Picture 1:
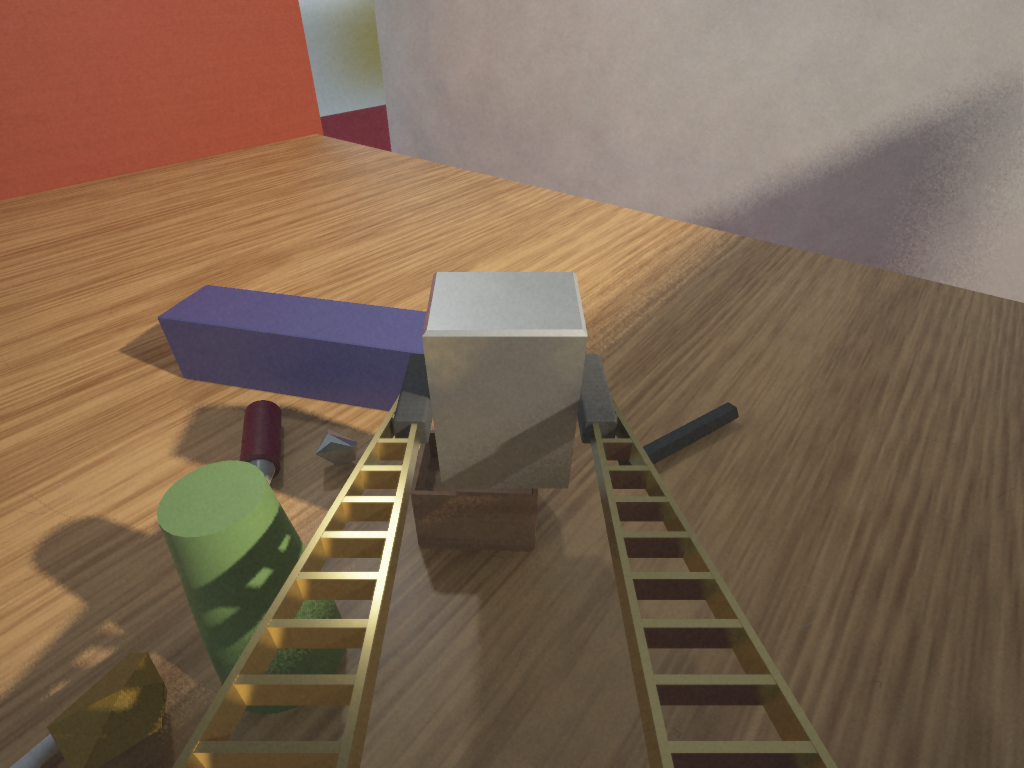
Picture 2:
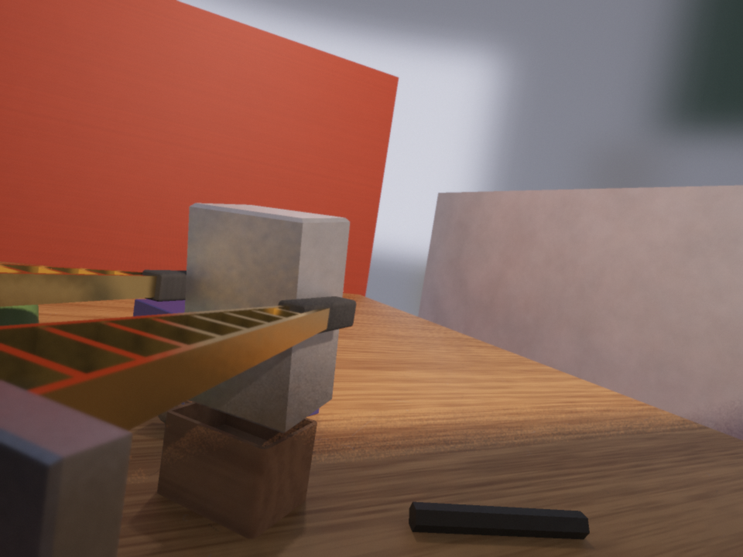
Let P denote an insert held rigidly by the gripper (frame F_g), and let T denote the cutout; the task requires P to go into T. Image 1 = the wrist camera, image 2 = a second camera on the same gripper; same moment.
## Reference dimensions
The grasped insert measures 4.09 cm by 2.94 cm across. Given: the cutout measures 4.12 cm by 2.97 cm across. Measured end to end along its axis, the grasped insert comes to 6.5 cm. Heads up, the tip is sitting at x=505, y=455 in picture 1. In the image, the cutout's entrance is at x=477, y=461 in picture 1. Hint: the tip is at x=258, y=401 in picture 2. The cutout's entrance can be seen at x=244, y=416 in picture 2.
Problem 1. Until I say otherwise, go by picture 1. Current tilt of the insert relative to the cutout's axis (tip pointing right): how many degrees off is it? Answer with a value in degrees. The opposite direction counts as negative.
0
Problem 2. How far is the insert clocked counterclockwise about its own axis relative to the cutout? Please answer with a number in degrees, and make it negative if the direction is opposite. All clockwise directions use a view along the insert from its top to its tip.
2
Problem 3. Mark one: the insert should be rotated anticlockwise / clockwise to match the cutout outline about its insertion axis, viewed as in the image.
clockwise
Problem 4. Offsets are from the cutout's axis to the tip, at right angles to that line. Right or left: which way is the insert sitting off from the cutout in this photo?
right
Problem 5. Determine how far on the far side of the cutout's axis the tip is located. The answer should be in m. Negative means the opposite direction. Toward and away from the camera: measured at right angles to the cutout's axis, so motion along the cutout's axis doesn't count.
-0.0082
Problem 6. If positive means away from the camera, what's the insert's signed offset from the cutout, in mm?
-8.2 mm
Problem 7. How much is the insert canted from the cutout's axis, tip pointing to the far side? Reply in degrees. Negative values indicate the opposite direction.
6
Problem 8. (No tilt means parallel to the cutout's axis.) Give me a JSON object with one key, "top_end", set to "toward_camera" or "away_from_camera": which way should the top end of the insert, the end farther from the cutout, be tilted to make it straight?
{"top_end": "away_from_camera"}
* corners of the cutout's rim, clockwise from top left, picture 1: x=427, y=432, x=532, y=435, x=532, y=493, x=414, y=490
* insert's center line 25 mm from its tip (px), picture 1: x=505, y=404
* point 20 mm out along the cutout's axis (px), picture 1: x=475, y=420
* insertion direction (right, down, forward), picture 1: [0.00, 0.80, 0.59]
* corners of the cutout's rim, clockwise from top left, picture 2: x=171, y=410, x=228, y=392, x=313, y=422, x=264, y=447
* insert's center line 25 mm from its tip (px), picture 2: x=263, y=330
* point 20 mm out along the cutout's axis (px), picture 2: x=251, y=363
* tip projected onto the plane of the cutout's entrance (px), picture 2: x=254, y=431
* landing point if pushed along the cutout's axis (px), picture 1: x=505, y=477
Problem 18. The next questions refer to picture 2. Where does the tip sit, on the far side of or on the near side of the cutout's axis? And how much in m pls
0.0123 m to the near side
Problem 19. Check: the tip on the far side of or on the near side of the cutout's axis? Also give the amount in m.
0.0123 m to the near side
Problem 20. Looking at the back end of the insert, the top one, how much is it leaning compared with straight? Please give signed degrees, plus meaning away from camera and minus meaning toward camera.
-5°
